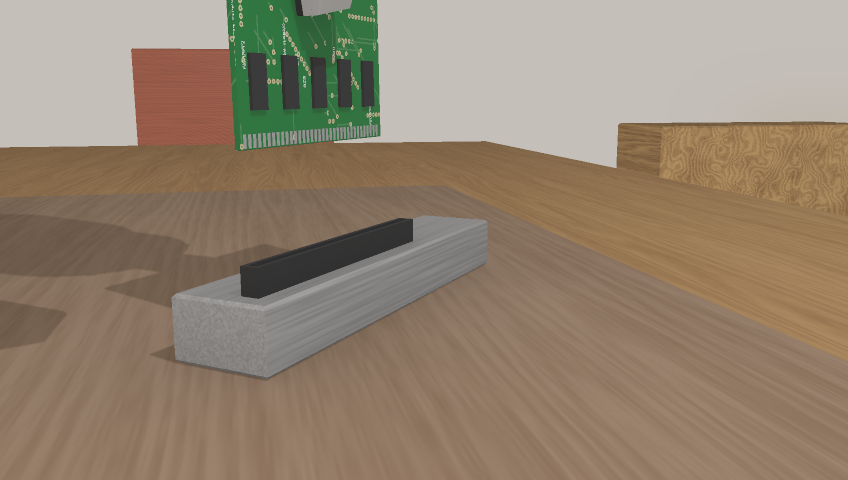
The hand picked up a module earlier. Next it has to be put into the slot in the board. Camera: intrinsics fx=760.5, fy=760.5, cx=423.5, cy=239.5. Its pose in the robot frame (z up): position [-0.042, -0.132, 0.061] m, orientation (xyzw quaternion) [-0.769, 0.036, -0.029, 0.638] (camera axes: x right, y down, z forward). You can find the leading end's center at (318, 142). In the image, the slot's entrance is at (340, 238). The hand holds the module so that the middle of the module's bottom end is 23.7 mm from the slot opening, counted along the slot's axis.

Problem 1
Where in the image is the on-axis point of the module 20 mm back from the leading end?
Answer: (315, 73)

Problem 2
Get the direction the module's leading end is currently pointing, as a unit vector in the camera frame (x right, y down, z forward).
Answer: [0.01, 0.98, 0.18]

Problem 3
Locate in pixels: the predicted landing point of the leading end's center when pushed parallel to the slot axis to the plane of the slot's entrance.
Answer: (320, 221)

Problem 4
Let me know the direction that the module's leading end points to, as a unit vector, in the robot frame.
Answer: [0.01, 0.00, -1.00]

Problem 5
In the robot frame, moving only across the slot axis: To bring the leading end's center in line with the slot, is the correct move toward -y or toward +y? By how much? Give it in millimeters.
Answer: -y, 28.3 mm

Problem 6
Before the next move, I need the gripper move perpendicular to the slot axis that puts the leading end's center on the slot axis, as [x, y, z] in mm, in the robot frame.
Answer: [6.4, -28.3, 0.0]

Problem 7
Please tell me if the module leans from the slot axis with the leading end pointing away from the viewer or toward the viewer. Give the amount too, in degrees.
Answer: 0°

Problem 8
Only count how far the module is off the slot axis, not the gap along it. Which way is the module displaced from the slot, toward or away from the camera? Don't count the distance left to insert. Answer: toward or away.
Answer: away

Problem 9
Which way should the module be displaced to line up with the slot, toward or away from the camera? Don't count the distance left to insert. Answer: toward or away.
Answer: toward

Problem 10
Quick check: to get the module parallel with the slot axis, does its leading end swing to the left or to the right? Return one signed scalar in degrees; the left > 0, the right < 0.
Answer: +1
